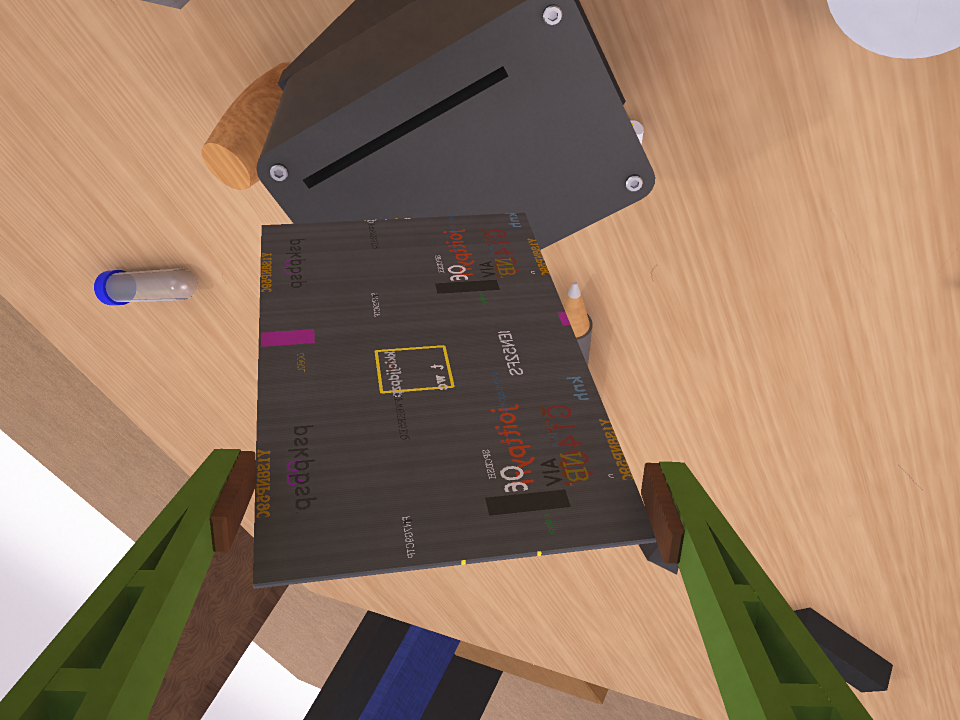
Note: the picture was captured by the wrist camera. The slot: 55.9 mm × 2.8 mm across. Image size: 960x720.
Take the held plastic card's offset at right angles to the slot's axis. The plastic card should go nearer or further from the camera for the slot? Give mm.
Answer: Nearer, 4.0 mm.

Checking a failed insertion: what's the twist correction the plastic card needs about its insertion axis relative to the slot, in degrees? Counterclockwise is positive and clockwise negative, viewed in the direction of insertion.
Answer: 31°

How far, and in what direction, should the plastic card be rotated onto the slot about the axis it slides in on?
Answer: 31 degrees counterclockwise

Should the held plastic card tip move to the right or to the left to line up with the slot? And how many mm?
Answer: right, 0.3 mm

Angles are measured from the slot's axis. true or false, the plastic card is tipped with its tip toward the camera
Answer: true

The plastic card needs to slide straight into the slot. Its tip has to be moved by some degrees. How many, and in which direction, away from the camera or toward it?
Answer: 3 degrees, away from the camera.

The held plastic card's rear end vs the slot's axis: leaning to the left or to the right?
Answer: right

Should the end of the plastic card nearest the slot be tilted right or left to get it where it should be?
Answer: right

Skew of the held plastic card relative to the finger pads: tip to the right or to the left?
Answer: left
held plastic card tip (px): (396, 220)
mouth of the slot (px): (402, 129)
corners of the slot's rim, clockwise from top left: (302, 179), (503, 65), (508, 76), (308, 188)
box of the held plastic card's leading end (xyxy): [268, 212, 518, 228]
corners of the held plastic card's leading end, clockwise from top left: (268, 224), (518, 212), (517, 216), (269, 228)
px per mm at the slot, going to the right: 4.2
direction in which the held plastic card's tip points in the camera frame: [-0.17, -0.65, 0.74]
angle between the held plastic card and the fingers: 19 deg
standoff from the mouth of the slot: 37.9 mm
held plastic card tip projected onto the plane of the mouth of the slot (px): (400, 145)
